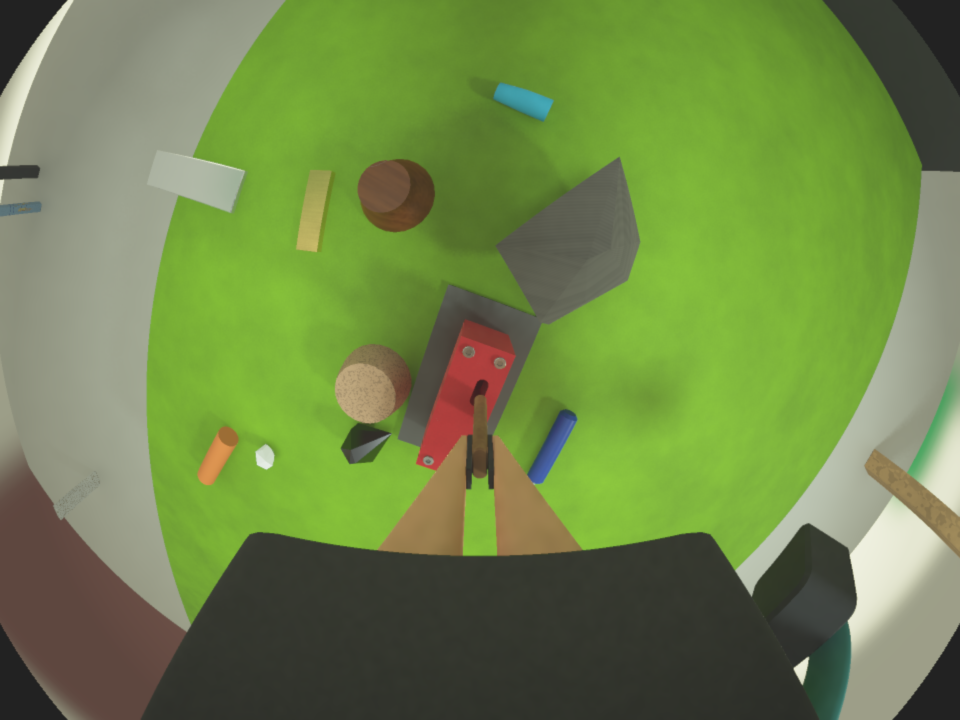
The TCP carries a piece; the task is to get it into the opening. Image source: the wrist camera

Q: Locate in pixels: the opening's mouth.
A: (479, 393)

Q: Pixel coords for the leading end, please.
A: (480, 407)

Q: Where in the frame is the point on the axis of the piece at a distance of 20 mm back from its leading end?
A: (480, 429)

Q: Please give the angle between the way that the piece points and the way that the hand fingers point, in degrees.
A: 1°

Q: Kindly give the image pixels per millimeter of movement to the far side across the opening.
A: 2.0

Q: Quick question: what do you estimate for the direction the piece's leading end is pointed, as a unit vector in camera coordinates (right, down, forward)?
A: [0.01, -0.33, 0.94]

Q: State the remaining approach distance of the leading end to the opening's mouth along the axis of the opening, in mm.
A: 0.3 mm

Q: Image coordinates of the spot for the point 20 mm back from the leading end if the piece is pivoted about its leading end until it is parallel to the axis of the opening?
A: (480, 428)

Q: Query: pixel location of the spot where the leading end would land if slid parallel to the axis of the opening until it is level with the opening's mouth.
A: (480, 407)

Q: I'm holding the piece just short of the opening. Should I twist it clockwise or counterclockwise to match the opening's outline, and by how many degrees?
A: Clockwise, 20 degrees.

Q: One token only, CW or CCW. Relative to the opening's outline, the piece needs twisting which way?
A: CW

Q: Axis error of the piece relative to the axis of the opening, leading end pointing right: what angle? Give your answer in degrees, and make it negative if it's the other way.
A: +1

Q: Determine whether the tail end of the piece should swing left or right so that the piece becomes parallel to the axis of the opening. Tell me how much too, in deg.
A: right, 1°

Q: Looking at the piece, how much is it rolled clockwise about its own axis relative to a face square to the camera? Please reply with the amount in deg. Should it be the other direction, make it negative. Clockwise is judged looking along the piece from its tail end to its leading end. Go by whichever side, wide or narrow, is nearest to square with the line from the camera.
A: -1

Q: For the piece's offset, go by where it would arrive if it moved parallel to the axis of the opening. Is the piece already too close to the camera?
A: No

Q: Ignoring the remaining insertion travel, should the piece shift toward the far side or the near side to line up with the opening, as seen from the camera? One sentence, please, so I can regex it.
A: It should shift toward the near side.
